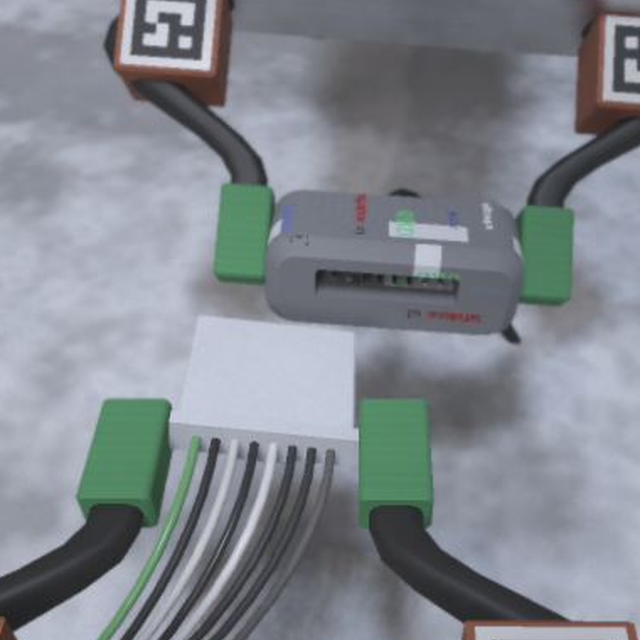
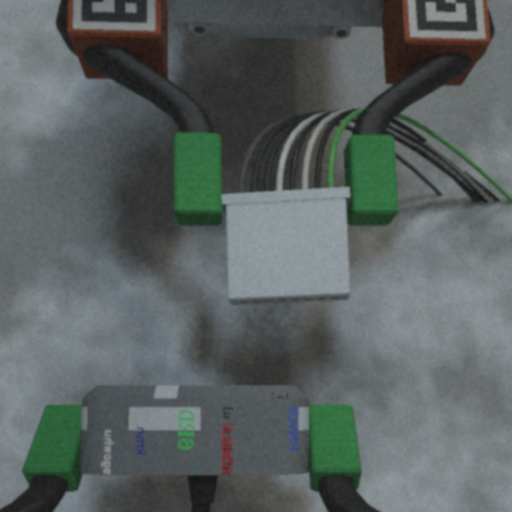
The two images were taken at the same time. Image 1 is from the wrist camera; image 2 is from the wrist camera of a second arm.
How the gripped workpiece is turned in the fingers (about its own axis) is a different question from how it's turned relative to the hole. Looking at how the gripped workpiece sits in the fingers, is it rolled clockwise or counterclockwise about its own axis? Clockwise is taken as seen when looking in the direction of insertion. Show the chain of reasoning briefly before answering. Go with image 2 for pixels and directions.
Across its leading end, its midline runs from x=229, y=302 to x=349, y=297
Square in the fingers, that would run from x=228, y=300 to x=348, y=299
So it's rolled about 9° clockwise
Final answer: Clockwise
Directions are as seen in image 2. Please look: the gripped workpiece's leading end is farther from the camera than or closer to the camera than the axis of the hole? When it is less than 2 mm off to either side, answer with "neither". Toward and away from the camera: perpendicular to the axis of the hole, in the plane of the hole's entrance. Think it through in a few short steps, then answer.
Image 2: leading end at x=288, y=300, hole at x=203, y=386
Image 1: leading end at x=276, y=334, hole at x=386, y=287
Let g be the gap along the axis, d the offset away from image 2's camera, and s the offset to the right in image 2
s ≈ 16.3 mm
In image 2 it looks 16.5 mm out along the axis: 1.0 g - 0.04 d = 16.5
In image 1 it looks 7.1 mm out along the axis: 0.62 g + 0.79 d - 0.03 s = 7.1
Solving: g = 16.4 mm, d = -3.2 mm
Final answer: Closer
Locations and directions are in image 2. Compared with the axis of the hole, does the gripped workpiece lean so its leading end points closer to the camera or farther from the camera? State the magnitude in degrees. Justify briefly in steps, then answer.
Leading end at x=288, y=300
20 mm back along its center line: x=285, y=199
If it were straight, that would be at x=288, y=198
The difference has a component of 1.8 px farther from the camera
At about 1.92 px/mm, that's 1.8 / 1.92 = 0.9 mm
Its back end leans asin(0.9 / 20) = 3° that way, so its leading end points closer to the camera
Final answer: 3 deg closer
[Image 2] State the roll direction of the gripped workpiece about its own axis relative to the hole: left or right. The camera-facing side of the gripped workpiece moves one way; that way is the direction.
Left
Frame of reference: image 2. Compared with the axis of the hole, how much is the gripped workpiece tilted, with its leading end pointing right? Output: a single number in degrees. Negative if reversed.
1
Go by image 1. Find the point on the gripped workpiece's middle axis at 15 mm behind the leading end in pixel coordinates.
x=267, y=411
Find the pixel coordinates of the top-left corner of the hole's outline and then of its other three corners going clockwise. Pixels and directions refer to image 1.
x=315, y=269, x=460, y=279, x=455, y=305, x=314, y=295
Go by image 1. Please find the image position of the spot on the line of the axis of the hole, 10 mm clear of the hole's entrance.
x=386, y=327
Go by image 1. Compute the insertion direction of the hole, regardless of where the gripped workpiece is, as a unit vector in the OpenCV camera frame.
[0.04, -0.68, 0.74]
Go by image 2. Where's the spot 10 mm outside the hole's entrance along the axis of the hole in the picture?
x=204, y=334
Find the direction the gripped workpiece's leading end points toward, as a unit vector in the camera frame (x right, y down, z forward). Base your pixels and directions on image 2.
[0.03, 0.99, -0.13]
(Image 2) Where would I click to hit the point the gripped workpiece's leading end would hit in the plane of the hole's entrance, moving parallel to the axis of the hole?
x=289, y=385
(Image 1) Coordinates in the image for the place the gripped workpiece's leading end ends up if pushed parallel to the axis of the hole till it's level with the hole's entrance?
x=286, y=267
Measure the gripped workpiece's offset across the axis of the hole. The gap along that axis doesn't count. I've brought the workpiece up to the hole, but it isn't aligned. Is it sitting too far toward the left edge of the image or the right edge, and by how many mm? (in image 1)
The left edge, 16.4 mm
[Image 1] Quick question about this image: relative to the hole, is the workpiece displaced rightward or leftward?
It's displaced leftward.
